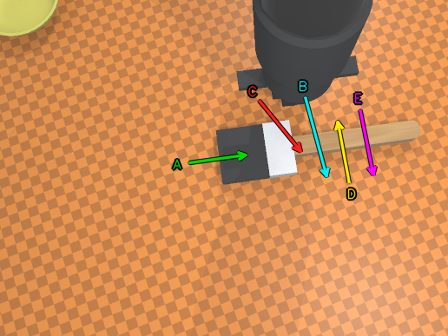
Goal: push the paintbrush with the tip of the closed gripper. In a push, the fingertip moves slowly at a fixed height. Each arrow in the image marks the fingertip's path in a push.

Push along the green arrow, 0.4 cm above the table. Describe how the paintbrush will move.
It slides along with almost no turn.
